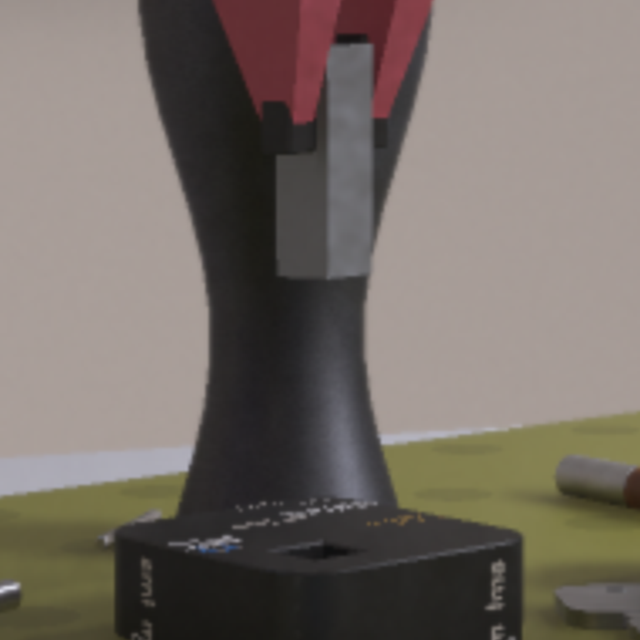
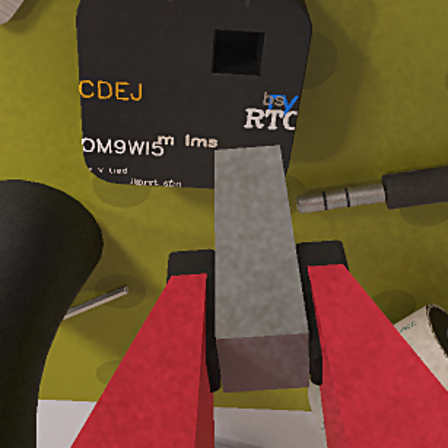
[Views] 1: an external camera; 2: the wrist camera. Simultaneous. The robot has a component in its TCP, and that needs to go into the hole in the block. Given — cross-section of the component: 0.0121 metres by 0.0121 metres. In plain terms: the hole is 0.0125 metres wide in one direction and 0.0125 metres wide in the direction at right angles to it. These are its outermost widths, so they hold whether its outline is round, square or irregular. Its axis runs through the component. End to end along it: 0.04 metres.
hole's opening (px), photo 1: [318, 550]
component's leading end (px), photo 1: [325, 275]
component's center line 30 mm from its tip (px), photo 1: [323, 105]
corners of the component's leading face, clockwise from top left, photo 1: [277, 276], [321, 271], [372, 273], [329, 278]
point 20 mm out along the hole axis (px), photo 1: [318, 443]
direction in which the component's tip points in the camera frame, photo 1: [0.03, 0.98, 0.21]
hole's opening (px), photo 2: [238, 54]
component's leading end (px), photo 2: [249, 173]
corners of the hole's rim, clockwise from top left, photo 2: [216, 31], [265, 34], [259, 76], [212, 73]
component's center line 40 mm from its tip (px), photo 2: [264, 362]
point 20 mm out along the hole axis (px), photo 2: [241, 95]
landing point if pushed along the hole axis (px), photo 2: [239, 47]
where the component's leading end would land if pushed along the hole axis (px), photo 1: [325, 551]
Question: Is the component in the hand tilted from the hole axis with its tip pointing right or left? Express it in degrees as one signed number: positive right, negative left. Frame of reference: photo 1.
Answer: 0
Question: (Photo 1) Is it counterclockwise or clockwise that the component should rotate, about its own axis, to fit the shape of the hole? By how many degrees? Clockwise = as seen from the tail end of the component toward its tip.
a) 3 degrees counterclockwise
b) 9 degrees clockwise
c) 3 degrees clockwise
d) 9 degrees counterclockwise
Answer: b
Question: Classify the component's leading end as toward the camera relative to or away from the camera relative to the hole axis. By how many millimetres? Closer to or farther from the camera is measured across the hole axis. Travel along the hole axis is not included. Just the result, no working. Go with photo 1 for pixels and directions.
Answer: toward, 1.5 mm
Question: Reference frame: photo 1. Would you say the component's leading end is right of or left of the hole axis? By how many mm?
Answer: right, 1.2 mm
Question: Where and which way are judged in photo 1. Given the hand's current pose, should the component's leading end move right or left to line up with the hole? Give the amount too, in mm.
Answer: left, 1.2 mm
